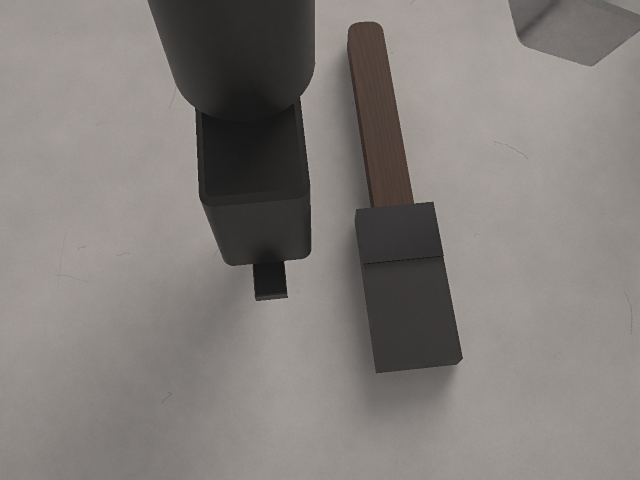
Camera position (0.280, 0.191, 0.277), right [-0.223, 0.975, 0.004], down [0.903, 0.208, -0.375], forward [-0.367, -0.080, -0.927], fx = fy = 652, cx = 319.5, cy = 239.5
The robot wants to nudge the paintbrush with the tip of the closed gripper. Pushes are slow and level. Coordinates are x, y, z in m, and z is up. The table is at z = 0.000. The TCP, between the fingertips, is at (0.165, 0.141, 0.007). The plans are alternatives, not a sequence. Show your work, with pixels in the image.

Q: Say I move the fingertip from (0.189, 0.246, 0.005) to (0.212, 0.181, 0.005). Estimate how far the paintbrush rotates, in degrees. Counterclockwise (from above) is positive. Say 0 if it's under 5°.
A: Center of mass: (392, 204)
Path: (490, 312) to (330, 329)
Looking along the push, its line passes 0.055 m left of the center of mass.
Pushing on the left turns it clockwise.
Answer: -32

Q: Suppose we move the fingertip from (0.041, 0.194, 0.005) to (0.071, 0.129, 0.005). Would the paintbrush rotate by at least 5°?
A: Center of mass: (392, 204)
Path: (426, 21) to (292, 43)
Looking along the push, its line passes 0.099 m right of the center of mass.
Pushing on the right turns it counterclockwise.
Answer: Yes

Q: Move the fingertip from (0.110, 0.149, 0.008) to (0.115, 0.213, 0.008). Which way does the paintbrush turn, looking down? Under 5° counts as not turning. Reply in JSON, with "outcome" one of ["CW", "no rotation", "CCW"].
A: Center of mass: (392, 204)
Path: (312, 112) to (442, 147)
Looking along the push, its line passes 0.035 m left of the center of mass.
Pushing on the left turns it clockwise.
Answer: {"outcome": "CW"}

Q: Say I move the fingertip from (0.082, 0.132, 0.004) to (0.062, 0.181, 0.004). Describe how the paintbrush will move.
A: Center of mass: (392, 204)
Path: (292, 63) to (394, 50)
Looking along the push, its line passes 0.086 m left of the center of mass.
Pushing on the left turns it clockwise.
Answer: It slides, and turns clockwise by about 15° (seen from above).
